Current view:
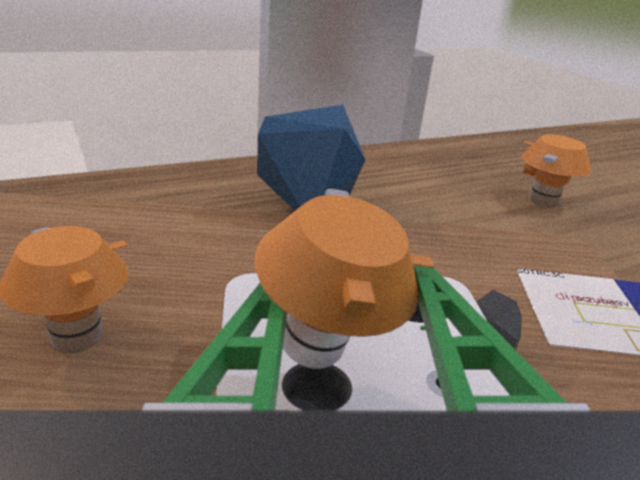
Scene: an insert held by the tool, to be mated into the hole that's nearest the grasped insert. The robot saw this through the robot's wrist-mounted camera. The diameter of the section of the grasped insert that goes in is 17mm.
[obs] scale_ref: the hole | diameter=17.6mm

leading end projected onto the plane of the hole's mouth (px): [307, 380]
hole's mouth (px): [317, 385]
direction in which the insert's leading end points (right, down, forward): [-0.25, 0.77, 0.59]
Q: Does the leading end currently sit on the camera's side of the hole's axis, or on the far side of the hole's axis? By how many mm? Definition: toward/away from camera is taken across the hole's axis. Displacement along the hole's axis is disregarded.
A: far side, 1.4 mm
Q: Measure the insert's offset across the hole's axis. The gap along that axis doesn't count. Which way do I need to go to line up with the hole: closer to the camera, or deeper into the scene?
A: Closer to the camera.
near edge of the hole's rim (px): [314, 410]
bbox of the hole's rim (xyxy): [284, 362, 349, 411]
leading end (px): [311, 343]
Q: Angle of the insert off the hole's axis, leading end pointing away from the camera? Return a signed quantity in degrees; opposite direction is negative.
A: 7
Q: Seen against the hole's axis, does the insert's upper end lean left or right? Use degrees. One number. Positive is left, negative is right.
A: -10
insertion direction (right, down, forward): [-0.08, 0.86, 0.50]
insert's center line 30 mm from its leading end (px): [343, 256]
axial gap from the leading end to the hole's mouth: 13.4 mm
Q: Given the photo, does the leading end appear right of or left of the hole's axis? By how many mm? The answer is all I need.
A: left, 2.6 mm
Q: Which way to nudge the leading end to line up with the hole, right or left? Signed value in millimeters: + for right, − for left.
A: 2.6
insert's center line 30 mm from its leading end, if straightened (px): [321, 243]
